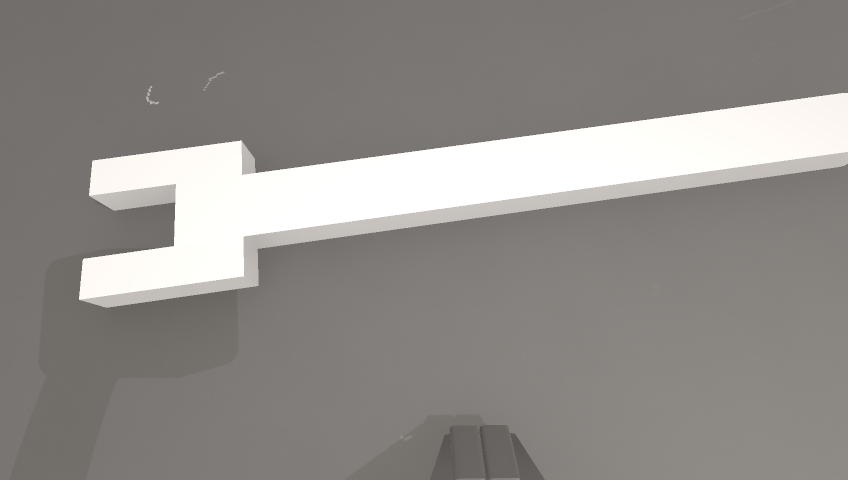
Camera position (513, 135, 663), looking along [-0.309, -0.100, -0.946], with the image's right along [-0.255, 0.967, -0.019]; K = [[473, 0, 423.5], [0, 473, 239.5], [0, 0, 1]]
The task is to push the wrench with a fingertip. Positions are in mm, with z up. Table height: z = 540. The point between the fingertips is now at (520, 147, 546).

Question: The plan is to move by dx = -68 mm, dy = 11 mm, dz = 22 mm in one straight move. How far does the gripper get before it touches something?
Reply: All the way

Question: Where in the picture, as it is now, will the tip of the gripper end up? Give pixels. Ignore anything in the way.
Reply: (599, 150)

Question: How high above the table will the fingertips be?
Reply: 28 mm

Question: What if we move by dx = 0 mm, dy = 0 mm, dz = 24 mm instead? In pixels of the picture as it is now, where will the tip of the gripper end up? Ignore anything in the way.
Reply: (490, 458)
